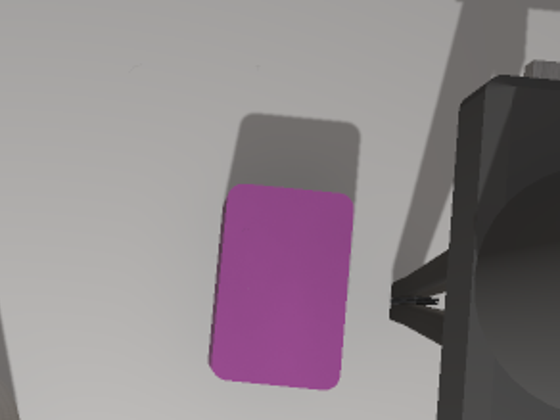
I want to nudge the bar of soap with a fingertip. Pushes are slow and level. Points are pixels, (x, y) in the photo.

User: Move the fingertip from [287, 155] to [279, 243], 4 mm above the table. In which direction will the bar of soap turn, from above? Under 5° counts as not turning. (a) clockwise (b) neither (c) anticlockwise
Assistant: b
